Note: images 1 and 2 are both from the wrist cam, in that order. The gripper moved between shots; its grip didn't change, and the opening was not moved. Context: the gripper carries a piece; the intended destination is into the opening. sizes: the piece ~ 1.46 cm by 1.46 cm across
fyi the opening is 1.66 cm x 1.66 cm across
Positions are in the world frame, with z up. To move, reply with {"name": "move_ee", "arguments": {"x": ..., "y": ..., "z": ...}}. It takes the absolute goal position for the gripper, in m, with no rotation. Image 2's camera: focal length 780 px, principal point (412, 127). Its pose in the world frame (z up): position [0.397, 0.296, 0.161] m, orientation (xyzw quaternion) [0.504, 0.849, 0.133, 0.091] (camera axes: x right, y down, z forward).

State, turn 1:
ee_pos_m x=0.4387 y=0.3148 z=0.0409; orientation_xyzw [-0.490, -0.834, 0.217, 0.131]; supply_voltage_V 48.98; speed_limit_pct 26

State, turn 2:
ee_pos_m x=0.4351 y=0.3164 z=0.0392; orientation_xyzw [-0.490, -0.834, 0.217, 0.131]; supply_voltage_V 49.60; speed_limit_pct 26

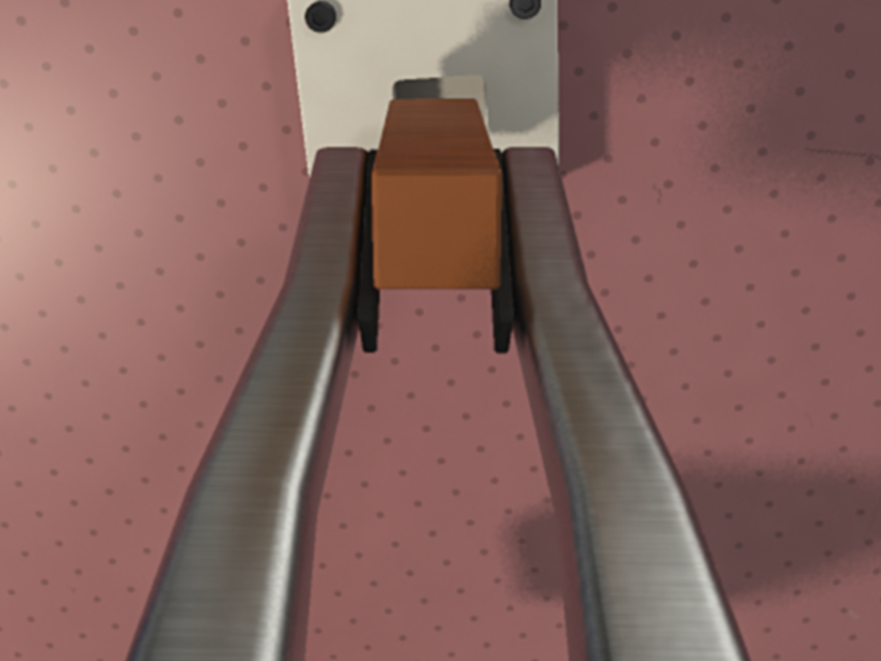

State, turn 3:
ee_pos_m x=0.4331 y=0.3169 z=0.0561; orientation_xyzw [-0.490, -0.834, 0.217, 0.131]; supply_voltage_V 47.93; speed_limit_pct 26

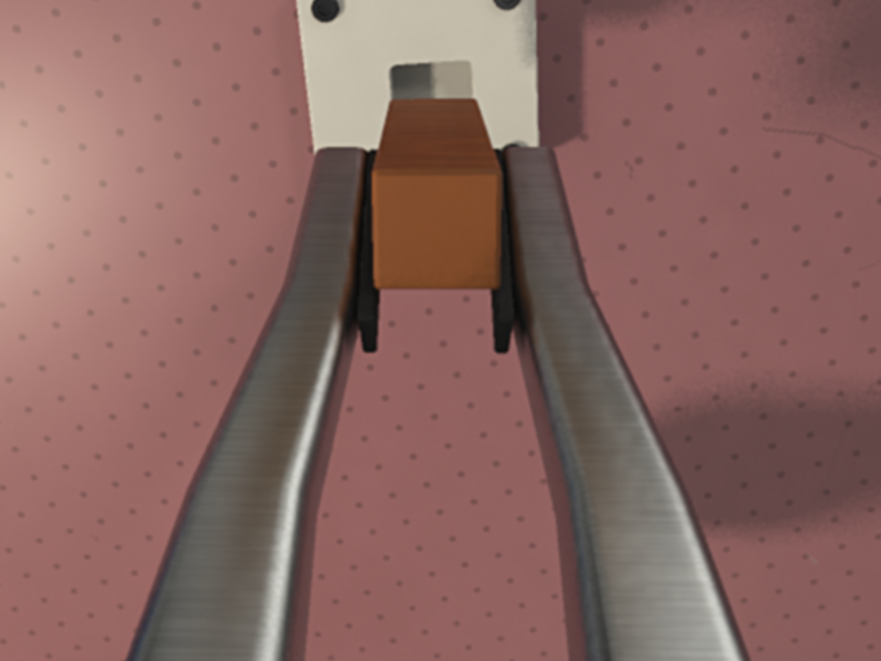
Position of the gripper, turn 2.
x=0.4351 y=0.3164 z=0.0392
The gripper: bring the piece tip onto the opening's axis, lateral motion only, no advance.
{"name": "move_ee", "arguments": {"x": 0.4342, "y": 0.3176, "z": 0.0561}}
